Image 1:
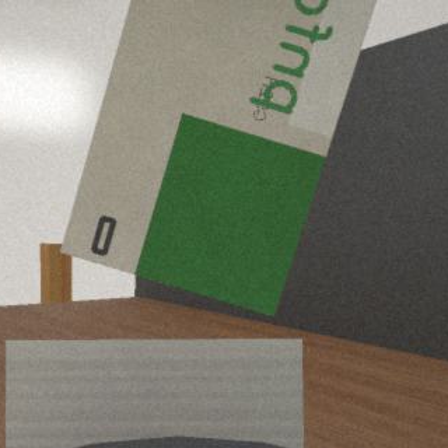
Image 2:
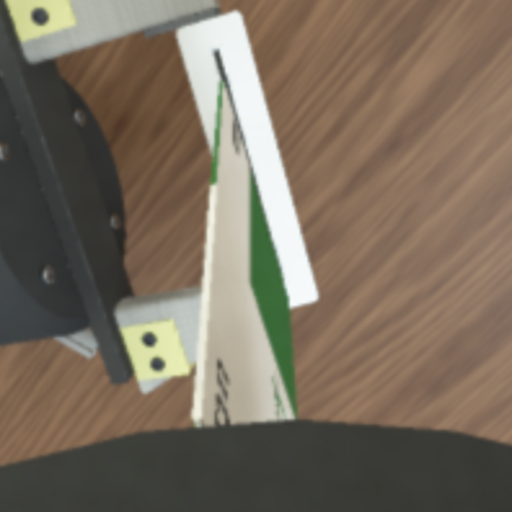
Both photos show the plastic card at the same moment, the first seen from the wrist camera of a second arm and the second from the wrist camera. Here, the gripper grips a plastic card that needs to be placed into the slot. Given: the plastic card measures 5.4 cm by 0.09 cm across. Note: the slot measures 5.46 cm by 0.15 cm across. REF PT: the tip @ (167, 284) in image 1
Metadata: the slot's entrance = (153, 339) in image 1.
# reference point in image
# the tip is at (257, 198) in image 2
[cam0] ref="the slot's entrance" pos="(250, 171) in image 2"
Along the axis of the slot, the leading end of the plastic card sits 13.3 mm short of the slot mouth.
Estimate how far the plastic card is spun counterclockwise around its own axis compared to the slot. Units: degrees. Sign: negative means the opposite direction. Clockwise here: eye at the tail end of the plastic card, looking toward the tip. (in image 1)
0
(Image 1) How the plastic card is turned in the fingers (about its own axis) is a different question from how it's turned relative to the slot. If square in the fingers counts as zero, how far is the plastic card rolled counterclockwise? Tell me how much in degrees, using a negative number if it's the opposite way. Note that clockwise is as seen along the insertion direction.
15
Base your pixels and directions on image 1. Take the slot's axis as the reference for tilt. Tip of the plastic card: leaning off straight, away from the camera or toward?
Away
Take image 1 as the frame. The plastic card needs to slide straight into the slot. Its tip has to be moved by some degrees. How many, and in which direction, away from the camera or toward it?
6 degrees, toward the camera.
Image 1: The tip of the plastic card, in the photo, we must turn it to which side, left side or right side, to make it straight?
right
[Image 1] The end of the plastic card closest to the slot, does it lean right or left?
It leans left.
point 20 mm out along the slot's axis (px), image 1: (153, 257)
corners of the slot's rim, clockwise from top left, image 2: (213, 54), (220, 52), (284, 278), (277, 280)
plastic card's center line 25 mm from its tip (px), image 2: (258, 269)
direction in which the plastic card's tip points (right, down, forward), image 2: [0.03, -0.56, 0.83]
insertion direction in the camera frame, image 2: [0.01, -0.27, 0.96]
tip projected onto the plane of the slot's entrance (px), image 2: (255, 185)
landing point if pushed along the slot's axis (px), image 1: (167, 339)
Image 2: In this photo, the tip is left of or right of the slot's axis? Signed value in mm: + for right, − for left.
1.1
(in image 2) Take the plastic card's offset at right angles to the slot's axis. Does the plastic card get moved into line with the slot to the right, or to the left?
left
